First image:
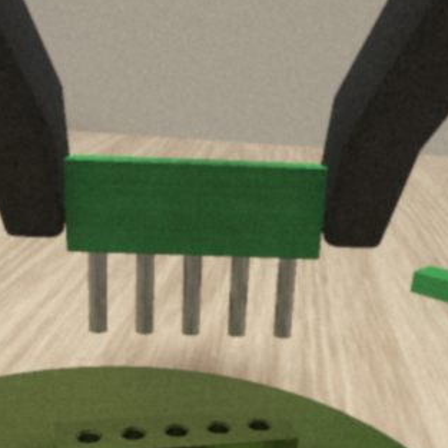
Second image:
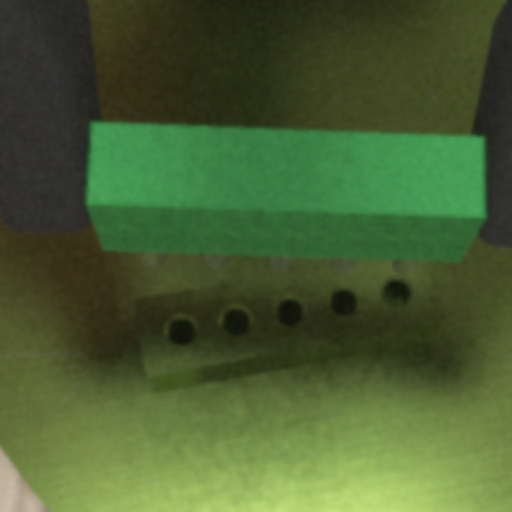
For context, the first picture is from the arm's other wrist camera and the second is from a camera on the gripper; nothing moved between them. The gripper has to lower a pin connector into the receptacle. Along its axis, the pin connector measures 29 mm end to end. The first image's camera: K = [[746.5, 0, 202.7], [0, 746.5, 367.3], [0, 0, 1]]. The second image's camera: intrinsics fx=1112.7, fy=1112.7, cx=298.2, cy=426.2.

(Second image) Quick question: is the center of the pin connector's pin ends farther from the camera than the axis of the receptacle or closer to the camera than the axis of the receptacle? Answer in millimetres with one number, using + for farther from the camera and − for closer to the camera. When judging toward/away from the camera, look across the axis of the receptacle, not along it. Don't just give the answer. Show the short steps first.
The second image: bottom at (280, 260), receptacle at (290, 310)
The first image: bottom at (190, 333), receptacle at (176, 430)
Let g be the gap along the axis, d the offset away from the second image's camera, and s the offset to the right in the second image
s ≈ -1.7 mm
In the second image it looks 6.3 mm out along the axis: 0.36 g + 0.93 d + 0.01 s = 6.3
In the first image it looks 16.9 mm out along the axis: 0.88 g - 0.48 d + 0.01 s = 16.9
Solving: g = 18.9 mm, d = -0.5 mm
Answer: -0.5
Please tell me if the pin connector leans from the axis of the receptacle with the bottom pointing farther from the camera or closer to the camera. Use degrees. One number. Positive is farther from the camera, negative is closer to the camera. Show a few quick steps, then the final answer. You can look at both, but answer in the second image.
If it were straight, the pin connector would be seen about 23° from end-on
It's seen about 19° from end-on
Its upper end leans 23 - 19 = 4° closer to the camera, so its bottom points farther from the camera
Answer: 4
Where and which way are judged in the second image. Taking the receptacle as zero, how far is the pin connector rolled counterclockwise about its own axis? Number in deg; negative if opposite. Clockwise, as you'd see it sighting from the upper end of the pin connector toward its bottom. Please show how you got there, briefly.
Across its bottom, its midline runs from (143, 256) to (415, 265)
Matched to the receptacle, that would run from (145, 284) to (412, 237)
So it's rolled about 12° clockwise
Answer: -12
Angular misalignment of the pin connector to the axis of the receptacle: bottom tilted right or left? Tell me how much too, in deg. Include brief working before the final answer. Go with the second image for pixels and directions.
Bottom at (280, 260)
20 mm back along its center line: (285, 201)
If it were straight, that would be at (283, 188)
The difference has a component of 2.9 px right
At about 9.01 px/mm, that's 2.9 / 9.01 = 0.3 mm
Its upper end leans asin(0.3 / 20) = 1° that way, so its bottom points left
Answer: 1° left
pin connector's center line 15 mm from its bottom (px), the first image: (193, 247)
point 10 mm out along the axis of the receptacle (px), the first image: (178, 380)
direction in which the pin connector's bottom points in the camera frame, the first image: [-0.04, 0.94, 0.33]
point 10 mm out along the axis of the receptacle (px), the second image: (292, 284)
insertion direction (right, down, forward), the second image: [-0.03, 0.26, 0.97]
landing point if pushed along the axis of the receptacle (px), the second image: (278, 313)
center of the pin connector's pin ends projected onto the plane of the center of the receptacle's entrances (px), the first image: (185, 429)
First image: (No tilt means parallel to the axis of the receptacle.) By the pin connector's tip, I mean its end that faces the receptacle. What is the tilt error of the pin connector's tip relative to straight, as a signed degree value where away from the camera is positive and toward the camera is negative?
-4°
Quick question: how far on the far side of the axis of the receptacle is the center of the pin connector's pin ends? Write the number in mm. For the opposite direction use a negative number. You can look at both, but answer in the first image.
0.4
